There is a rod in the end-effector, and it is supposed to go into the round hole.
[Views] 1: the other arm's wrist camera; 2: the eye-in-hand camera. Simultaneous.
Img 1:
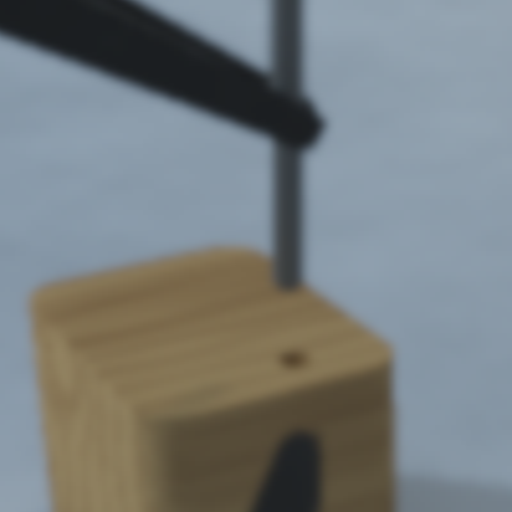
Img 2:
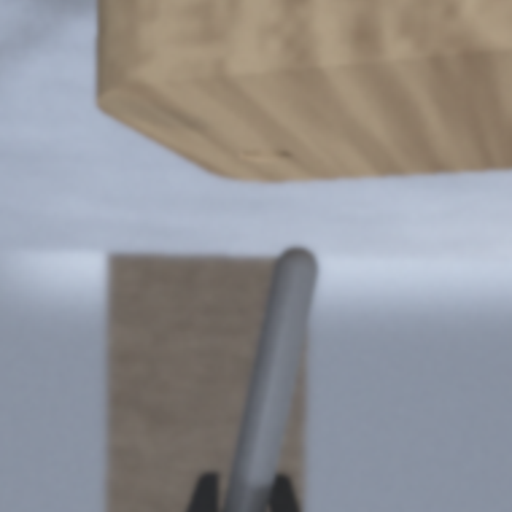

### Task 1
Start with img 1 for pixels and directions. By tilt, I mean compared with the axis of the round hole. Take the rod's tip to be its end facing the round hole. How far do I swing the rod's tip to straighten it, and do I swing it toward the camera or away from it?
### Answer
11°, toward the camera
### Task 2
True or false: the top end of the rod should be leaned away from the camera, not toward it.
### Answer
True
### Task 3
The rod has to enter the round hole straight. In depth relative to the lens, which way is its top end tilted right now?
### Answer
Toward the lens
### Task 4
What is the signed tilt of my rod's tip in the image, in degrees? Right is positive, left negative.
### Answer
-2°
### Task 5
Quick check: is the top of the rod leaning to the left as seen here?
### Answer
No.
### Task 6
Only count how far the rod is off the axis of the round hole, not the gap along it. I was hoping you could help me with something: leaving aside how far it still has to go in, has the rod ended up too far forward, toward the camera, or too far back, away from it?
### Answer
back
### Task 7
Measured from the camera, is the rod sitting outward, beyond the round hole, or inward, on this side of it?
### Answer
Outward
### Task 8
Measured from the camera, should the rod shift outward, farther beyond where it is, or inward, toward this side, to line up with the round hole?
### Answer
Inward
